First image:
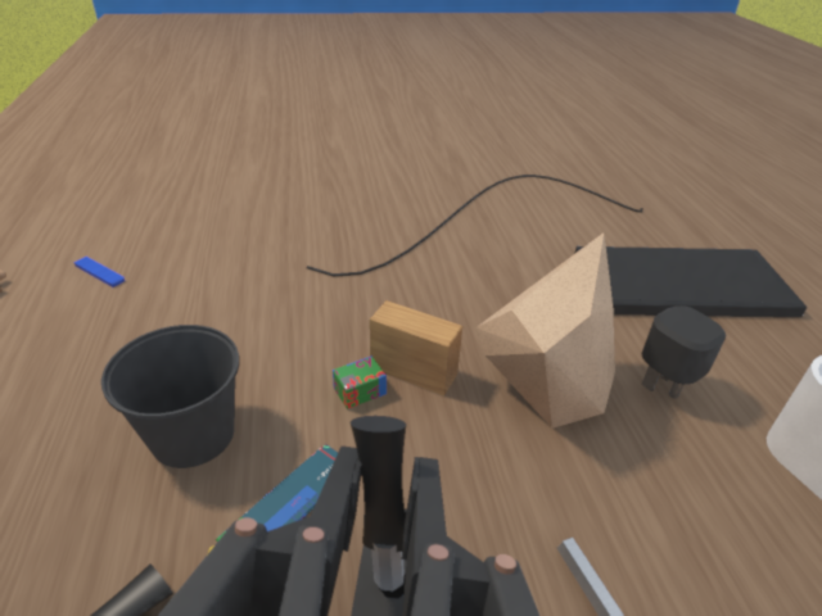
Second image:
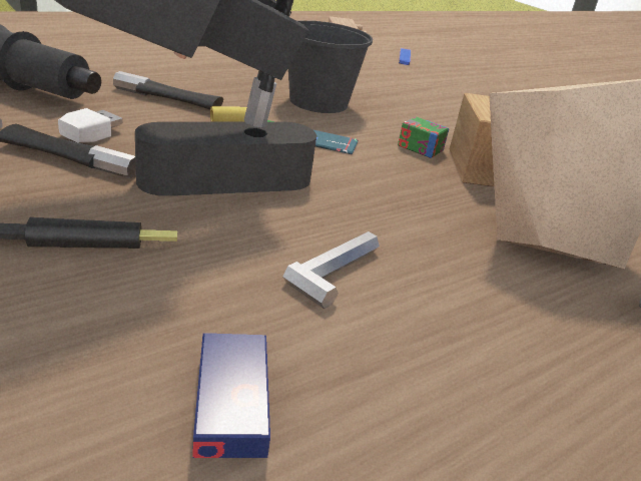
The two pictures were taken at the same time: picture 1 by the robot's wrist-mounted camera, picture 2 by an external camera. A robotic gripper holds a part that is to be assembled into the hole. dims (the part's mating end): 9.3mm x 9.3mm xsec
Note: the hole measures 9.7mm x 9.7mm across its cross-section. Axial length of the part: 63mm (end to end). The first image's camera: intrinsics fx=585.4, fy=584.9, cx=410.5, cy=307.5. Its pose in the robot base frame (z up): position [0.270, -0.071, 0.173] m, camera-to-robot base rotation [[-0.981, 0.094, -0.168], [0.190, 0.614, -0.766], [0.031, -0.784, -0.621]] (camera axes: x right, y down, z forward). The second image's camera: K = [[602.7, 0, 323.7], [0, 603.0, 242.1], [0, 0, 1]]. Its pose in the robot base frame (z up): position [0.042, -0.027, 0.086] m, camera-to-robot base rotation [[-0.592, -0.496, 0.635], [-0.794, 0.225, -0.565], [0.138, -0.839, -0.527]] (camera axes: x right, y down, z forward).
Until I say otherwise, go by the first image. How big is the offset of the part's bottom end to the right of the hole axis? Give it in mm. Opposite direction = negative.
-1
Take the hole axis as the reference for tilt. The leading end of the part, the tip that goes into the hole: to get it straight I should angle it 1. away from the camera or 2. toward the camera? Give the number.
1
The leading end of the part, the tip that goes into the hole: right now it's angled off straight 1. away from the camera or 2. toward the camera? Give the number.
2
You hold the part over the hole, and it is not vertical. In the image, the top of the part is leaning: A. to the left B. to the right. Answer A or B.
A
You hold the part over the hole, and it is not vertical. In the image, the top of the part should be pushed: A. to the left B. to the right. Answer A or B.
B
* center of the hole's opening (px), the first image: (394, 583)
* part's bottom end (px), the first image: (389, 578)
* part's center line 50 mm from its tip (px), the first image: (380, 459)
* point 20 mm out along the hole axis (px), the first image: (394, 551)
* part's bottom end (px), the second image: (254, 123)
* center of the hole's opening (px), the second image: (255, 132)
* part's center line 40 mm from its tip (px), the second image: (277, 31)
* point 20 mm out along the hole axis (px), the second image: (259, 88)
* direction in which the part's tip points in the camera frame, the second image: [-0.28, 0.88, 0.39]
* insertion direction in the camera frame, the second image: [-0.14, 0.84, 0.53]
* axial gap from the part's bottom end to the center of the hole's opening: 3 mm
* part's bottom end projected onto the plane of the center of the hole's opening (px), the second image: (254, 131)
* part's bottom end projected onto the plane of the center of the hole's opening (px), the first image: (389, 583)
